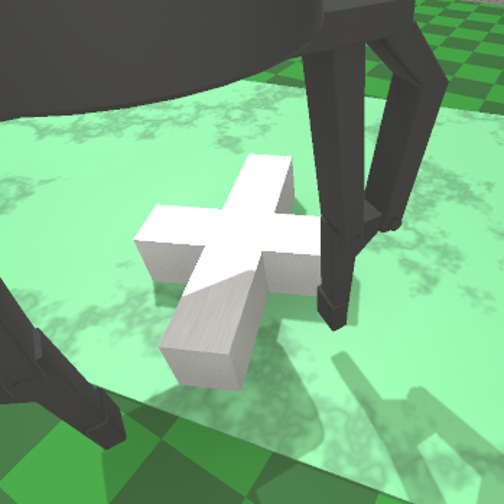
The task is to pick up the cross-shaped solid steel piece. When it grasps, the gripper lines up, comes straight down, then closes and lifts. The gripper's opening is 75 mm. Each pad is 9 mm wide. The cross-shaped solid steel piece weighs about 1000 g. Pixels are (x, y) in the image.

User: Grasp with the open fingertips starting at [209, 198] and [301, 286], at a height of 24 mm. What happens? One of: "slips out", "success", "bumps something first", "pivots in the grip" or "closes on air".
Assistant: success
